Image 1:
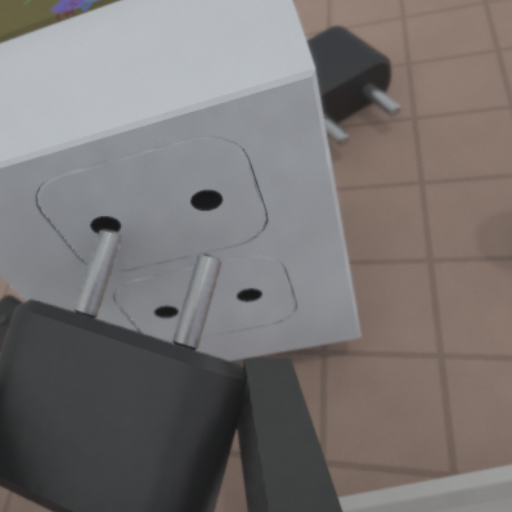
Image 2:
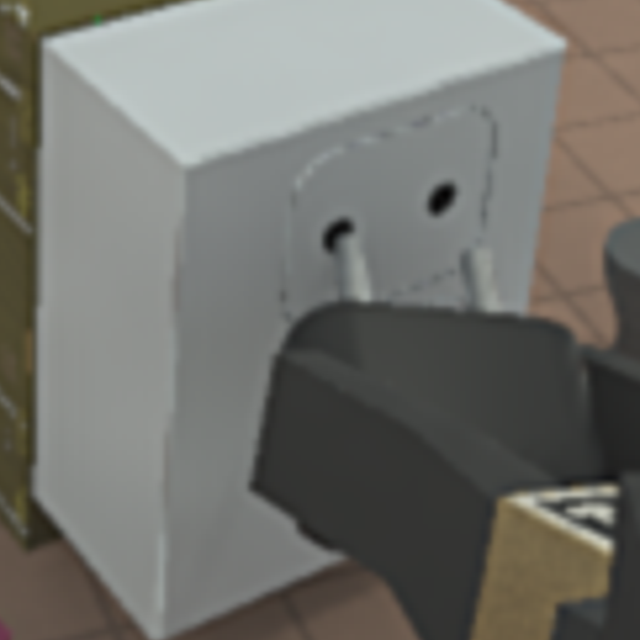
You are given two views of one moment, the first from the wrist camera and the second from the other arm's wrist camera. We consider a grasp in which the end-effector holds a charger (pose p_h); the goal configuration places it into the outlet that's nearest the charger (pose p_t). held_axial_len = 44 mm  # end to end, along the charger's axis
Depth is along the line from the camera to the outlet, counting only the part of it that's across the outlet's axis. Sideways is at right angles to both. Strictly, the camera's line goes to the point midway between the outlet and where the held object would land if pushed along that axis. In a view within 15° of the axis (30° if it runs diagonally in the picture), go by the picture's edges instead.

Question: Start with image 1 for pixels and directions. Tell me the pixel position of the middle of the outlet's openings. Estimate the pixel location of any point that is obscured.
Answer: (154, 213)
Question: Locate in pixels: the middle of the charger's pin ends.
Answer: (159, 243)
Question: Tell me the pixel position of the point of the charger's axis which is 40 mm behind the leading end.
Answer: (86, 479)
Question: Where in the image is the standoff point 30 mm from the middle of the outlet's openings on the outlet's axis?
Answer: (158, 374)
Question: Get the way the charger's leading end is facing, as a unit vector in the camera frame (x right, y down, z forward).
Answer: [0.29, -0.94, 0.18]
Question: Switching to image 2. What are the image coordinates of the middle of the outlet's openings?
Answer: (390, 216)
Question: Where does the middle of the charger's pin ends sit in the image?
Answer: (410, 247)
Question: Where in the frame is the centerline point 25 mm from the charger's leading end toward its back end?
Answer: (436, 400)
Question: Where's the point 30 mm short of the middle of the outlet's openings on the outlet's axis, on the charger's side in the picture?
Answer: (529, 328)
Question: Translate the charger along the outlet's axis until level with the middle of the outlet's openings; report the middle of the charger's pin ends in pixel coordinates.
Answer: (388, 229)
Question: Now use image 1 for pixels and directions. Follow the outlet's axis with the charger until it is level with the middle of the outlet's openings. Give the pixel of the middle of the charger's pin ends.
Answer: (158, 221)
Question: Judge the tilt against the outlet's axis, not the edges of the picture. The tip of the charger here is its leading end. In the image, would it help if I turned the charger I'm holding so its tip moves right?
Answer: No
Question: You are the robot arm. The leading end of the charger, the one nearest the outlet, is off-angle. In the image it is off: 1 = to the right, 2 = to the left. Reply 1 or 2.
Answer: 1
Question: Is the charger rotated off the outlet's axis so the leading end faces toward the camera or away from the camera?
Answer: toward
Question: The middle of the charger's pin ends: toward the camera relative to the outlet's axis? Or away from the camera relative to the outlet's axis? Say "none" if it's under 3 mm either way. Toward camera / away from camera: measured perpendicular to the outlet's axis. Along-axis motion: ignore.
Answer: none
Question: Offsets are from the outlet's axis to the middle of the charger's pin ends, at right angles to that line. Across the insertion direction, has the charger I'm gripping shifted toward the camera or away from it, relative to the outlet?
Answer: It has shifted away from the camera.
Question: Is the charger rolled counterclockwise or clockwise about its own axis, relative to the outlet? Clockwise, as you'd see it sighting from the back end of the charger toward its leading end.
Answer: clockwise
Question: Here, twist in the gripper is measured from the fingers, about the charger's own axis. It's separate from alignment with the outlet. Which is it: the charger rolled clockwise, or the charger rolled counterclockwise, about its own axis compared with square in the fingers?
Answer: counterclockwise
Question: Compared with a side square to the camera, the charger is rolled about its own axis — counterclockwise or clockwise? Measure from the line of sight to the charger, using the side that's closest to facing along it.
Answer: counterclockwise
